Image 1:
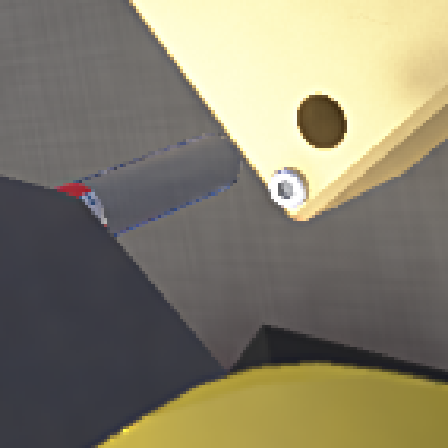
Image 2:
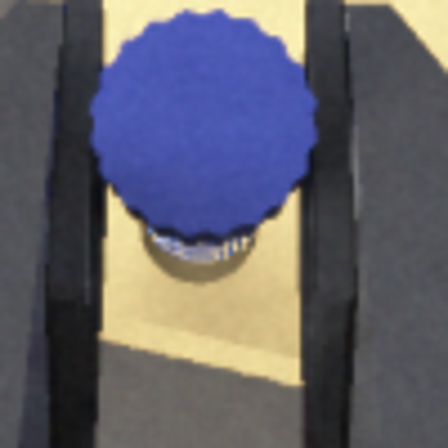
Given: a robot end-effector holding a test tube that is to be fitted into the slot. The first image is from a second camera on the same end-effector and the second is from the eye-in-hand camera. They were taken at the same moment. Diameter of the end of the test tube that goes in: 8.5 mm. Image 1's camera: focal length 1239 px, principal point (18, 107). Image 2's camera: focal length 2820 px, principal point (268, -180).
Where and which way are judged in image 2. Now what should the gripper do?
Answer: It's lined up and straight, so push it straight in.

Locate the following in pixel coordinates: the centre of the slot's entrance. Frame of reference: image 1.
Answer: (321, 122)

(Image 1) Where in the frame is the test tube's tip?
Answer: (218, 160)

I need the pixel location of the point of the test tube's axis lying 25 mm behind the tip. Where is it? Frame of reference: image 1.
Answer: (105, 204)

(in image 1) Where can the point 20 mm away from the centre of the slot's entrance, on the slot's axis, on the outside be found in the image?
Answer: (249, 150)

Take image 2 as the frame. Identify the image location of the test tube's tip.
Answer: (202, 199)

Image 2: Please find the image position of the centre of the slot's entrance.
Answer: (199, 223)

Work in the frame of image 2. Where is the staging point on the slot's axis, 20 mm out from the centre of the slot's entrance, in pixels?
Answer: (198, 208)

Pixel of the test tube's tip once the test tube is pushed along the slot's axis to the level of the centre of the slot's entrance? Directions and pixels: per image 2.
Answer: (202, 221)

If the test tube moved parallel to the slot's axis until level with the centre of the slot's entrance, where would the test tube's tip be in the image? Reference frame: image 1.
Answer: (321, 120)

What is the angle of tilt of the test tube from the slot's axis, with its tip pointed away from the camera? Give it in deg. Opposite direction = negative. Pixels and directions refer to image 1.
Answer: 0
